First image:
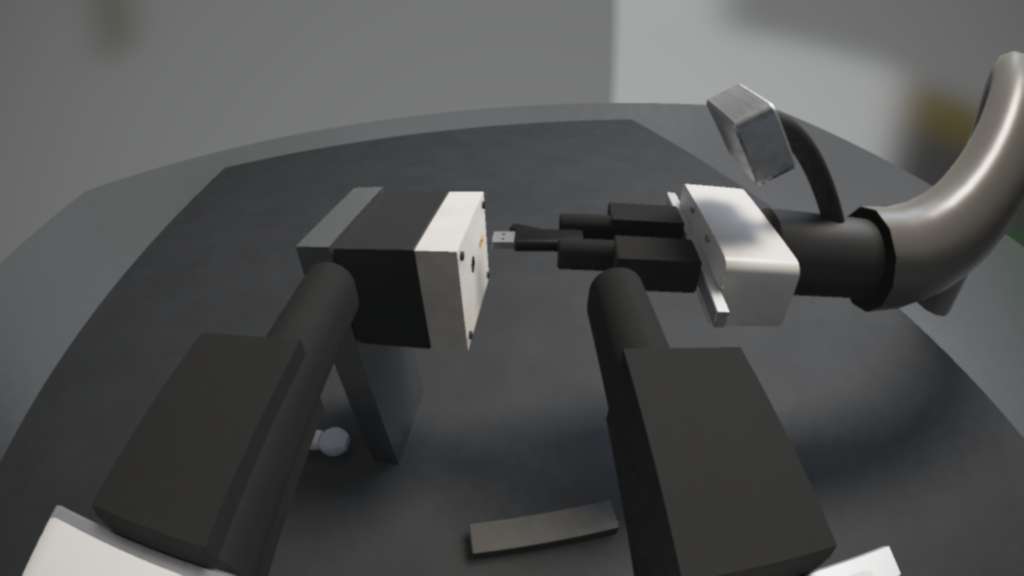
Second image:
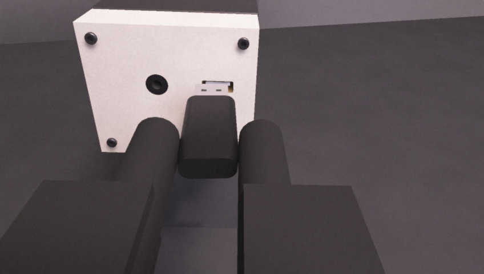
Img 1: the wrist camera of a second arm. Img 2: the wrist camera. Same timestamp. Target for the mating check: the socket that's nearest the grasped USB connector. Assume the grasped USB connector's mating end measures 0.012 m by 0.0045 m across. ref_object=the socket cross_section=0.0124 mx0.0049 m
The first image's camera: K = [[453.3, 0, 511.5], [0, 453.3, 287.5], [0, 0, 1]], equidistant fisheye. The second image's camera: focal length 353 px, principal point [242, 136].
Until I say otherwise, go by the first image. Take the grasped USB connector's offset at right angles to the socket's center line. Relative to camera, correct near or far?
Far

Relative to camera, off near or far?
Near

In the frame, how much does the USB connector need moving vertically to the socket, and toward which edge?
1.0 mm, toward the bottom edge

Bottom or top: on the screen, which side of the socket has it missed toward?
top

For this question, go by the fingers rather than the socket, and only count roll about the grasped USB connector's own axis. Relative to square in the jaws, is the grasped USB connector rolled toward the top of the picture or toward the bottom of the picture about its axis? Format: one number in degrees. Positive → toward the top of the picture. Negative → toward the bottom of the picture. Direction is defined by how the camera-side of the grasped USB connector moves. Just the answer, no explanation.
0

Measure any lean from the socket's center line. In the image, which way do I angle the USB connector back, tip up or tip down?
Tip up

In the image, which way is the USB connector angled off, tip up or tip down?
Tip down

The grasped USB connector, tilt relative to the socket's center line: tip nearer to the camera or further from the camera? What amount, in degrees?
2° nearer

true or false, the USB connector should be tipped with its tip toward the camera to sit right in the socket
false

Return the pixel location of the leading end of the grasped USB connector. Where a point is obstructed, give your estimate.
[493, 240]

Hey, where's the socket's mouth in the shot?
[481, 241]

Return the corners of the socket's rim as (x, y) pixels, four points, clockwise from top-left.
[482, 232], [483, 240], [479, 251], [478, 243]

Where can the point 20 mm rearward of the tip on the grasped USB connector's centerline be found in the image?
[530, 240]

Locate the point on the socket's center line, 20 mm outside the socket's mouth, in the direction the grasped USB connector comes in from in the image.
[517, 242]

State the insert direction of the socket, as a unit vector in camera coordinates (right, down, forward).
[-0.99, -0.04, 0.11]

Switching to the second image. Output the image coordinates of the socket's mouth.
[217, 86]

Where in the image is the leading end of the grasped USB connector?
[211, 89]

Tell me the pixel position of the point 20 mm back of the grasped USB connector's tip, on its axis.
[210, 115]

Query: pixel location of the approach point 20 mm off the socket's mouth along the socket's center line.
[214, 111]

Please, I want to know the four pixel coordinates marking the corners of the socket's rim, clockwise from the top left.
[201, 80], [233, 81], [233, 92], [202, 91]

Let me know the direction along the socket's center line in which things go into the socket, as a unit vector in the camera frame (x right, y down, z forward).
[0.00, -0.55, 0.84]

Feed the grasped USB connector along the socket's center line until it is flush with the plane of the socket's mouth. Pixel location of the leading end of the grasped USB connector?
[213, 81]

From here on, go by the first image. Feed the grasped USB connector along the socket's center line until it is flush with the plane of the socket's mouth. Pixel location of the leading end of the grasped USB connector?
[480, 239]

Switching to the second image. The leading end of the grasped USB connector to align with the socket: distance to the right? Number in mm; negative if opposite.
2.1

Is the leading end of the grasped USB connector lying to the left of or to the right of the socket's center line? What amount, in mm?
2.1 mm left
